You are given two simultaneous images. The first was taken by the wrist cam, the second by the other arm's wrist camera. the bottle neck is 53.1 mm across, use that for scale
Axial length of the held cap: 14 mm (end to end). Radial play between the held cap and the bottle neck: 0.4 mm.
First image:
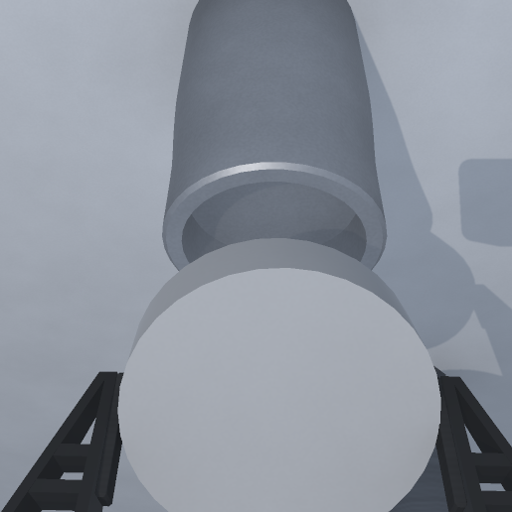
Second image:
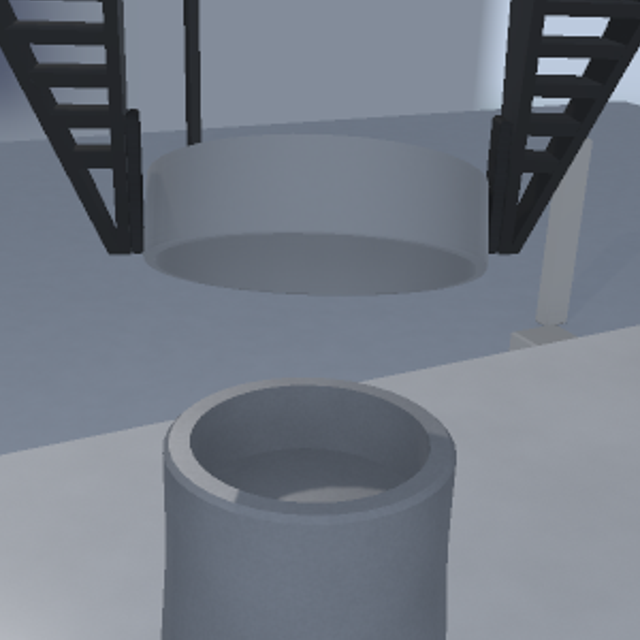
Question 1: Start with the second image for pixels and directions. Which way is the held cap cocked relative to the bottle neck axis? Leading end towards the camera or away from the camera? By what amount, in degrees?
30° towards
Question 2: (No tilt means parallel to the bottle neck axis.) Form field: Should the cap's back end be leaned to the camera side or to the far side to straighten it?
The back end should be leaned 30° to the camera side.
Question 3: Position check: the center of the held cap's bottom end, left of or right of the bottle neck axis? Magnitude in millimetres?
0 mm
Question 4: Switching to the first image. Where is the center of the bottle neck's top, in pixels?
[273, 246]
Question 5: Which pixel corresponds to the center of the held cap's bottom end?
[274, 372]
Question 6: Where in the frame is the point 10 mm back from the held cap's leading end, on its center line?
[277, 402]
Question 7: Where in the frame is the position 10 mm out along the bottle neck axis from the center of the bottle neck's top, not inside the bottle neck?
[273, 280]
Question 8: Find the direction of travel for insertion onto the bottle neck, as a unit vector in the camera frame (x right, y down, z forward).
[0.04, -0.69, 0.73]
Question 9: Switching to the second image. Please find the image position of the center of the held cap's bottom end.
[316, 269]
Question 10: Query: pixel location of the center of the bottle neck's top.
[310, 437]
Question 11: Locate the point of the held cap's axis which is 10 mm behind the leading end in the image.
[317, 211]
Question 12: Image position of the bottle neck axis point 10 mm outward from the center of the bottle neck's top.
[312, 388]
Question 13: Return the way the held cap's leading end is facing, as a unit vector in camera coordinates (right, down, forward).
[-0.03, 1.00, -0.09]
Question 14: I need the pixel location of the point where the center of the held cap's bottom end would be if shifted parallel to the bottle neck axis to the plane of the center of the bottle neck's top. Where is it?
[310, 437]
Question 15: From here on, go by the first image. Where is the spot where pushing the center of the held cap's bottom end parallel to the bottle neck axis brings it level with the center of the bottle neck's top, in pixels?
[273, 245]
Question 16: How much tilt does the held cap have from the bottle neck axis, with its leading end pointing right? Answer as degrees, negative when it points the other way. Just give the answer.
-3
